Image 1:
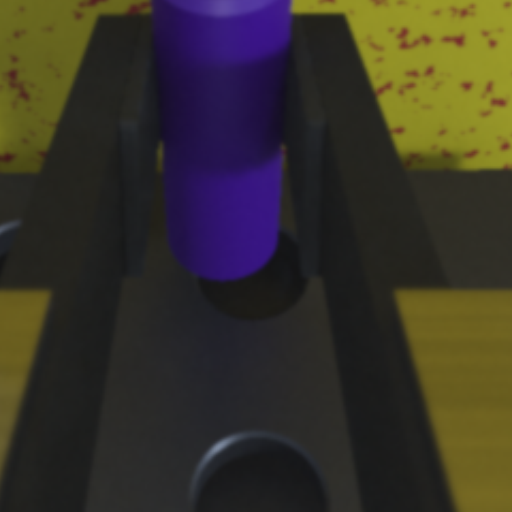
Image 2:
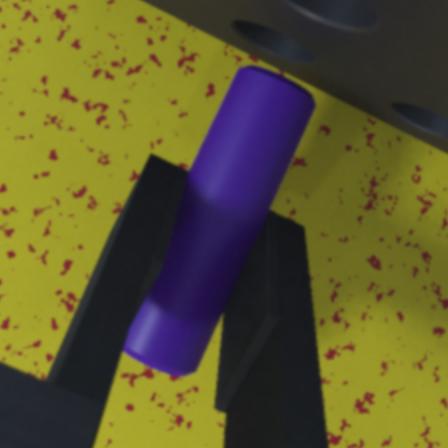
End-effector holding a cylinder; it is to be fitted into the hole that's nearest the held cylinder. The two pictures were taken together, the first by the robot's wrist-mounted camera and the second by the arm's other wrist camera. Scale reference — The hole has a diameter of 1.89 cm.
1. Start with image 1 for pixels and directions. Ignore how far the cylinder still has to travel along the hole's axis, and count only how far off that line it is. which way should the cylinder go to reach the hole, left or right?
right
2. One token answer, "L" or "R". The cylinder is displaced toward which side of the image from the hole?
L
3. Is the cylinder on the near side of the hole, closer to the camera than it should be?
No
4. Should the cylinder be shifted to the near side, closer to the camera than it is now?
Yes
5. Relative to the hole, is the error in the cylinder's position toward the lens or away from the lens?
Away from the lens
